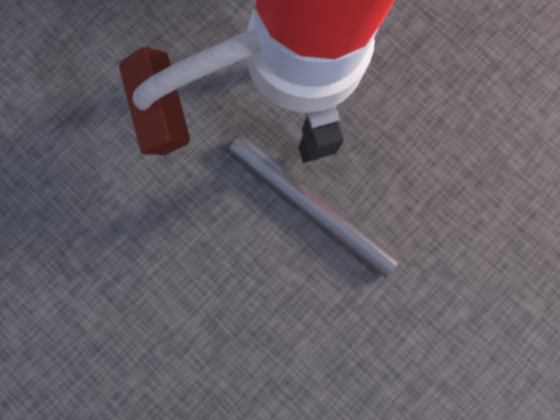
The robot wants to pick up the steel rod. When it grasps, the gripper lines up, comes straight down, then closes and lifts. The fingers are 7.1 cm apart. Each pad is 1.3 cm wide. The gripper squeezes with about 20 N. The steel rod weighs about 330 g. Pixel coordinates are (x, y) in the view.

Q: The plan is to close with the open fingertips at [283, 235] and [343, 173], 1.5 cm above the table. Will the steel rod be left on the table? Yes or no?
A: Yes
